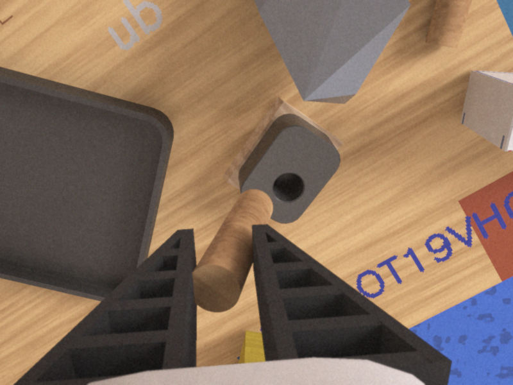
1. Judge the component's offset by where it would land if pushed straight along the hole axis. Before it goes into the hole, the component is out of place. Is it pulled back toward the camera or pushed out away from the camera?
Pulled back
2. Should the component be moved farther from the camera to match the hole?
Yes
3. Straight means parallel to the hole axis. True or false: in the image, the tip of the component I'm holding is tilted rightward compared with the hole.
True
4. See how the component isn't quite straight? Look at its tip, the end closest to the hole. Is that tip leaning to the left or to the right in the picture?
Right
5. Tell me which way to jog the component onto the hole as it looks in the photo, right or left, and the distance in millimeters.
Right, 13.8 millimeters
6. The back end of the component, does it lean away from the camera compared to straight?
No
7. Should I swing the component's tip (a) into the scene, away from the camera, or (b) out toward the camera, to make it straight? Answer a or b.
b
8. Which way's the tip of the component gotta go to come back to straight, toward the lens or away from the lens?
Toward
